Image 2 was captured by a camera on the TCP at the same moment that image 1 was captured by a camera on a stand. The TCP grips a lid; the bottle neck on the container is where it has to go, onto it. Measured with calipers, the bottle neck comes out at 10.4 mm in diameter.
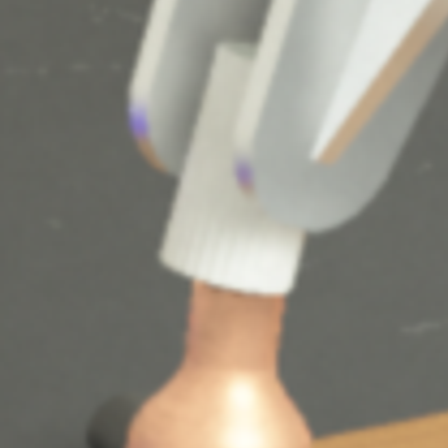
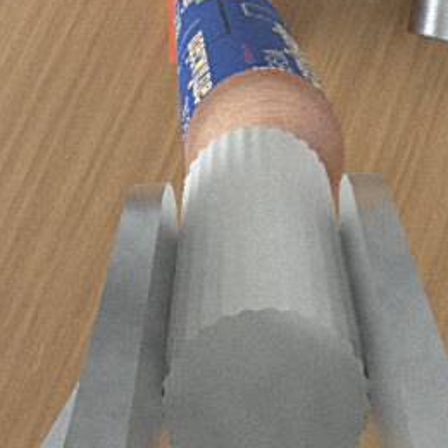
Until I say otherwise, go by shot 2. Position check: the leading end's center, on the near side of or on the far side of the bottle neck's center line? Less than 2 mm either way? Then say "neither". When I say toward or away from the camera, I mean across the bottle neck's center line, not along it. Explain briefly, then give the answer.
Shot 2: leading end at [257, 194], bottle neck at [289, 232]
Shot 1: leading end at [225, 272], bottle neck at [239, 283]
Let g be the gap along the axis, d the offset away from shot 2's camera, and s the offset to the right in shot 2
s ≈ -2.2 mm
In shot 2 it looks -4.4 mm out along the axis: 0.49 g + 0.87 d + 0.02 s = -4.4
In shot 1 it looks 1.2 mm out along the axis: 0.98 g + 0.17 d + 0.12 s = 1.2
Solving: g = 2.6 mm, d = -6.5 mm
So: near side
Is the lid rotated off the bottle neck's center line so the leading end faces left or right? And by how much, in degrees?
right, 7°
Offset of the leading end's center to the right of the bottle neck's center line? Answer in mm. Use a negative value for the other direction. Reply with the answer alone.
-2.2
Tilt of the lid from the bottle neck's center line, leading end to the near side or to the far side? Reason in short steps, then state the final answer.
Leading end at [257, 194]
20 mm back along its center line: [263, 340]
If it were straight, that would be at [287, 314]
The difference has a component of 18.8 px to the far side
At about 12.23 px/mm, that's 18.8 / 12.23 = 1.5 mm
Its tail end leans asin(1.5 / 20) = 4° that way, so its leading end points to the near side
So: near side
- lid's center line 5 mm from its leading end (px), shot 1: [237, 231]
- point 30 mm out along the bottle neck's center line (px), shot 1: [269, 36]
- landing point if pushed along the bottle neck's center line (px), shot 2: [254, 183]
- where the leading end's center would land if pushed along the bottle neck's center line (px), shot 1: [223, 293]
